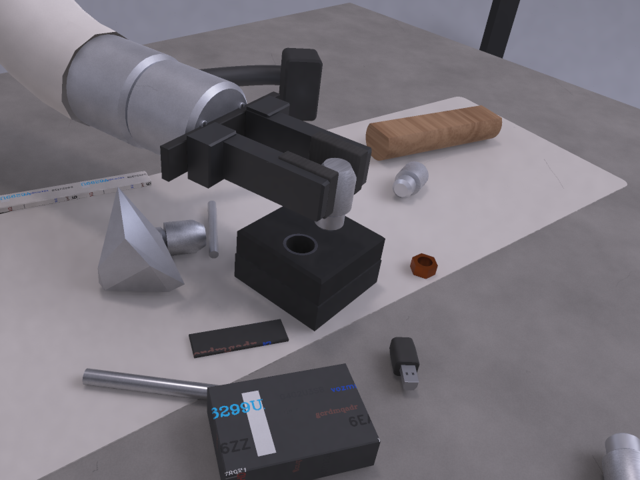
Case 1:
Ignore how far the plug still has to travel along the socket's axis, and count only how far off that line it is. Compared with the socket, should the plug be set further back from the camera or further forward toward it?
Further back

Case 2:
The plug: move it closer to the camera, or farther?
Farther

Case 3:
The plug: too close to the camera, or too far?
Too close

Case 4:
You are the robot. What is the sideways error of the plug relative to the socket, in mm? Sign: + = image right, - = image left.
+14.8 mm

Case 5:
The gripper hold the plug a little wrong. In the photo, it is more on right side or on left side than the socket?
Right side

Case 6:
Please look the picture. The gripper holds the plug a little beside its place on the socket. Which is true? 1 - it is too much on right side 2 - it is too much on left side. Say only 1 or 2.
1
